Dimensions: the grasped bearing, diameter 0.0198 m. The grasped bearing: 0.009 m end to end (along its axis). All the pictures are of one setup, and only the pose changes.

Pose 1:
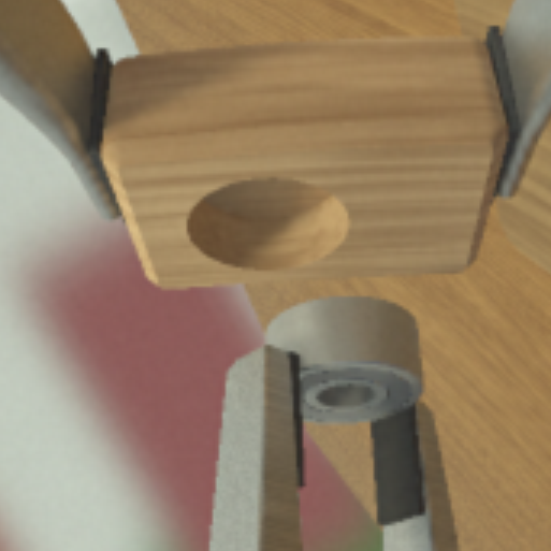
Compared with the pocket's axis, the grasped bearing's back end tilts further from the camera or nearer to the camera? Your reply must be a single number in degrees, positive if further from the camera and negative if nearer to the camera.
0
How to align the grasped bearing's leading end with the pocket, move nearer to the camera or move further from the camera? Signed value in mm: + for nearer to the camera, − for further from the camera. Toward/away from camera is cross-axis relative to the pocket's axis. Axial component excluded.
9.0

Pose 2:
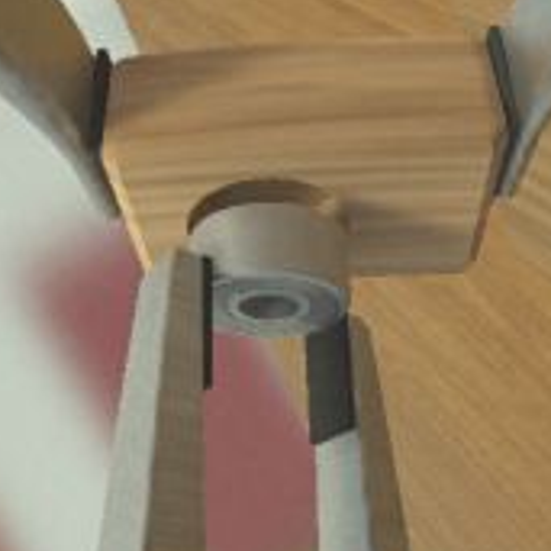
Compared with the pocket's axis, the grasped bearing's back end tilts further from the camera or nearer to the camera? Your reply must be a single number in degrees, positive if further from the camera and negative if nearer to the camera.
5
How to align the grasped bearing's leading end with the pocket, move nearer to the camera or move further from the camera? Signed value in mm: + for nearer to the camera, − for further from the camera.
-0.1

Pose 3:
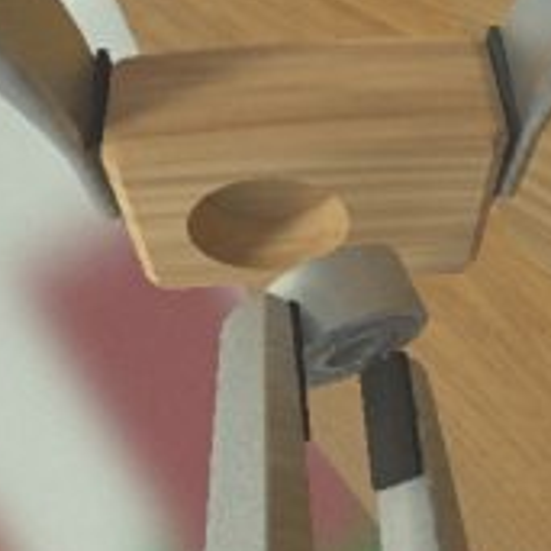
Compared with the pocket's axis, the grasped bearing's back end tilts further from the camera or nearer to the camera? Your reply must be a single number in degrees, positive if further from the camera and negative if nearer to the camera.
6
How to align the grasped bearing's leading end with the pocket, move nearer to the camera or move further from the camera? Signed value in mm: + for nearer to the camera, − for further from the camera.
0.5
